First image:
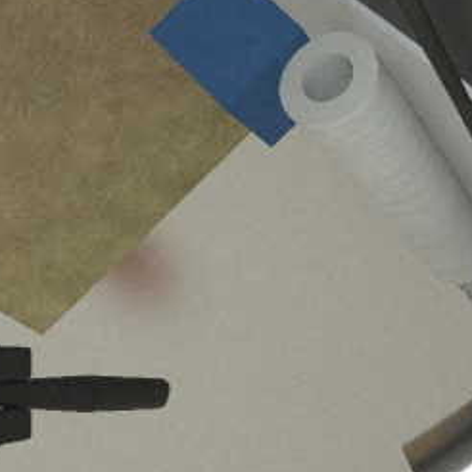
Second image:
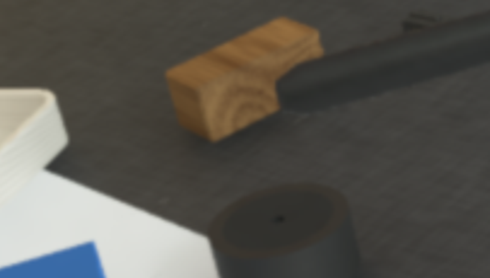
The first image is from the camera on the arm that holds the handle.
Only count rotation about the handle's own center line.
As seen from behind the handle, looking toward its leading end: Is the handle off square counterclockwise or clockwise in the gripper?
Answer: Clockwise
